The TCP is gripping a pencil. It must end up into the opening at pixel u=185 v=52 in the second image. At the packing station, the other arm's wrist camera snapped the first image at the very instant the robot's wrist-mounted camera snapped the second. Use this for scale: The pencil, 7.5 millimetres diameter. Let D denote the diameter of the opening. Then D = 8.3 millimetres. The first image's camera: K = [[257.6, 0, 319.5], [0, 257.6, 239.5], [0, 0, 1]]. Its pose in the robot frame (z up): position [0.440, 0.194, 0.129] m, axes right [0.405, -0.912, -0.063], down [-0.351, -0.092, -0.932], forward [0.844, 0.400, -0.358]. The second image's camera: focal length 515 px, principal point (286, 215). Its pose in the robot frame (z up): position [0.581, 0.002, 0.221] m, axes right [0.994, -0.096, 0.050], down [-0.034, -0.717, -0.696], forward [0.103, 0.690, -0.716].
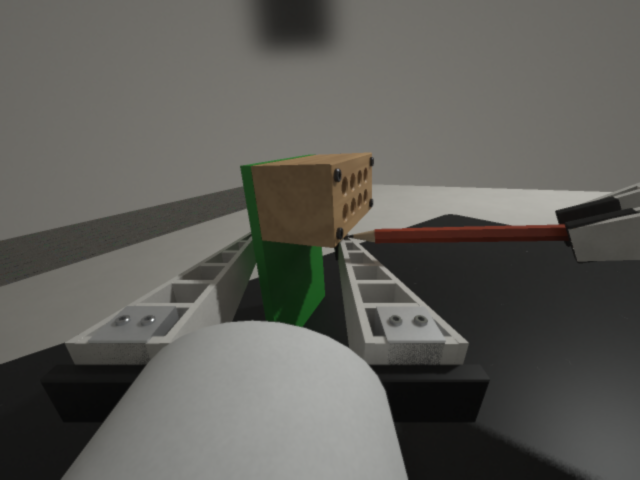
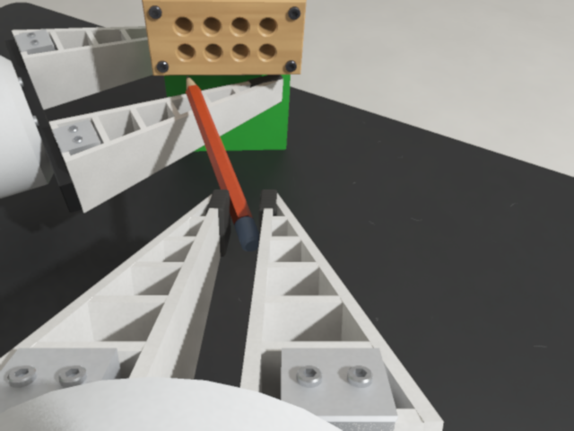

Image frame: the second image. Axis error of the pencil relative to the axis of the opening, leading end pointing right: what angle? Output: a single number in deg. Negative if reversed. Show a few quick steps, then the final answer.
Leading end at (187, 76)
50 mm back along its center line: (209, 132)
If it were straight, that would be at (183, 137)
The difference has a component of 25.4 px right
At about 2.33 px/mm, that's 25.4 / 2.33 = 10.9 mm
Its back end leans asin(10.9 / 50) = 13° that way, so its leading end points left
Answer: -13
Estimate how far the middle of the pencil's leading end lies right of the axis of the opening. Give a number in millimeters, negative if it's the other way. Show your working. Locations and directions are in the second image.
Leading end at (187, 76), opening at (185, 52)
Gap along the axis ≈ 0.2 mm
Pushed straight in, it lands at (187, 76)
Its miss has a component of 3.5 px right
Scale that way ≈ 2.07 px/mm
Offset = 3.5 / 2.07 = 1.7 mm
Answer: 1.7
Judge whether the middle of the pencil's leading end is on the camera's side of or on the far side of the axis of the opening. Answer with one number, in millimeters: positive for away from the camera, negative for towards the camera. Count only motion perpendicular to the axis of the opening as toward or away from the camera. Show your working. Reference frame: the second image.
The second image: leading end at (187, 76), opening at (185, 52)
The first image: leading end at (346, 236), opening at (345, 212)
Let g be the gap along the axis, d the offset away from the second image's camera, and s the offset to the right in the second image
s ≈ 1.7 mm
In the second image it looks 11.2 mm out along the axis: 0.48 g + 0.88 d - 0.01 s = 11.2
In the first image it looks 1.3 mm out along the axis: 0.95 g + 0.04 d + 0.31 s = 1.3
Solving: g = 0.3 mm, d = 12.6 mm
Answer: 12.6
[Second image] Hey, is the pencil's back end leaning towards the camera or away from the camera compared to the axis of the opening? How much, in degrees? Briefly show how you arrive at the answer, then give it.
Leading end at (187, 76)
50 mm back along its center line: (209, 132)
If it were straight, that would be at (183, 137)
The difference has a component of 5.7 px towards the camera
At about 1.84 px/mm, that's 5.7 / 1.84 = 3.1 mm
Its back end leans asin(3.1 / 50) = 4° that way, so its leading end points away from the camera
Answer: 4 degrees towards
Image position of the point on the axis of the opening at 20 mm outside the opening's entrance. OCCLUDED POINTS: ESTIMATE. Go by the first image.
(385, 215)
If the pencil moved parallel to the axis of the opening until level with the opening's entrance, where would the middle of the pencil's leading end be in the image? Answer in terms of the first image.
(346, 236)
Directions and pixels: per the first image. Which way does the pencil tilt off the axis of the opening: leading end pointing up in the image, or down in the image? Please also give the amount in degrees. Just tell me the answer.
6 degrees down
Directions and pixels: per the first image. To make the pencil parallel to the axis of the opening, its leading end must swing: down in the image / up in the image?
Up
